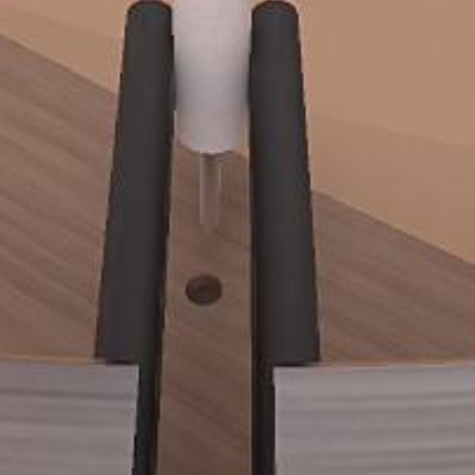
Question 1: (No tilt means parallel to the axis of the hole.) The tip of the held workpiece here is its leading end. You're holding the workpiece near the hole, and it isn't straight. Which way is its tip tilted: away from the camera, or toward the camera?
away

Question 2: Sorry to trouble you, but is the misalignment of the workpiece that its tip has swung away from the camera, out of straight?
Yes

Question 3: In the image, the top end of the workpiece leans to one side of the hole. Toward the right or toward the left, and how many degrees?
Toward the right, 2°

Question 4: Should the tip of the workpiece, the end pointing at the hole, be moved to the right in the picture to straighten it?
Yes

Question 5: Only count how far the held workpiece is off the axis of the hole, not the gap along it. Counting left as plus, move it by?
1.0 mm

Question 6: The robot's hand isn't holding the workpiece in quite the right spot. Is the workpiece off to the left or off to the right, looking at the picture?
It's off to the right.

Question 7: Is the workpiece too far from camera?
No

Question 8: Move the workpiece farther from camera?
Yes
